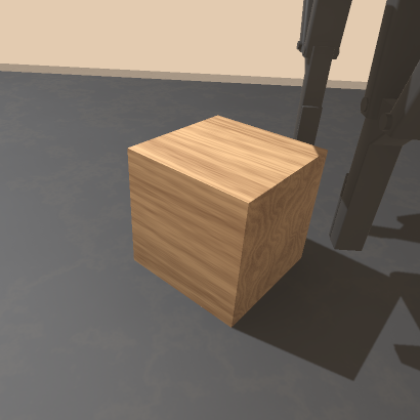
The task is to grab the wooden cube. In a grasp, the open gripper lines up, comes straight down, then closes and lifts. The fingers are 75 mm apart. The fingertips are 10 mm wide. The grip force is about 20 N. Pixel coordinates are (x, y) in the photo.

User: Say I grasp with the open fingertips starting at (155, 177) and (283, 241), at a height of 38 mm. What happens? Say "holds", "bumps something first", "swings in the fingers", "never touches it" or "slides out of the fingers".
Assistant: holds
